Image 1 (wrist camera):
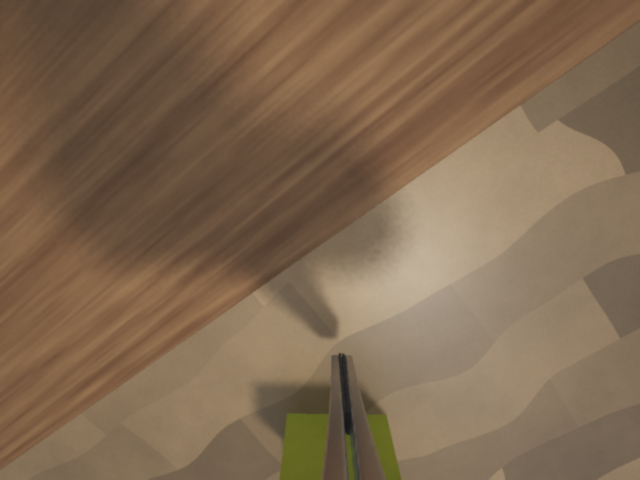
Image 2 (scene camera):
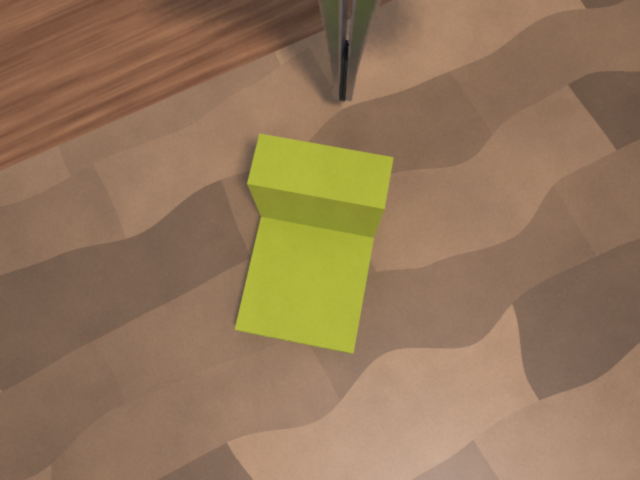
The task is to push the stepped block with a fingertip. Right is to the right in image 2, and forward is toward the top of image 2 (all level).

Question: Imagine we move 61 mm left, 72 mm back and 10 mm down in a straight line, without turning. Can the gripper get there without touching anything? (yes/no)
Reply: no
